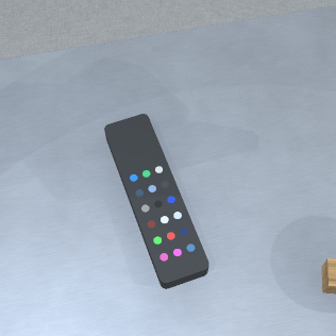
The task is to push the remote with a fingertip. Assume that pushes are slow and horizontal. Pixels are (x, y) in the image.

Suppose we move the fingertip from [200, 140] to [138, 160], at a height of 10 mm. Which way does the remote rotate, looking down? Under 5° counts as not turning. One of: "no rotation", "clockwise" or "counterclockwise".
counterclockwise
